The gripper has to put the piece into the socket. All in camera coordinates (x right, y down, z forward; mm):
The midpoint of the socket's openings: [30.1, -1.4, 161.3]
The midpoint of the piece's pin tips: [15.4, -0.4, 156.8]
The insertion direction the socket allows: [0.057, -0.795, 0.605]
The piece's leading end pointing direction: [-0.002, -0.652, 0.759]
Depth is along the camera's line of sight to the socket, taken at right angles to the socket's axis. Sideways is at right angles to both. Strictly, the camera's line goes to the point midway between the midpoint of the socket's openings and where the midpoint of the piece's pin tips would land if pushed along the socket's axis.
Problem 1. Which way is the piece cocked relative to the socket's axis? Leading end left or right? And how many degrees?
left, 5°
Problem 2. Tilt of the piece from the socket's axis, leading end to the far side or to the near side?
far side
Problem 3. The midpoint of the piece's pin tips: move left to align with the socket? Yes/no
no
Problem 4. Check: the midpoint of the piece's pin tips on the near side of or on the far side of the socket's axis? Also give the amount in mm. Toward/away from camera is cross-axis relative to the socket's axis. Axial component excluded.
near side, 4.9 mm
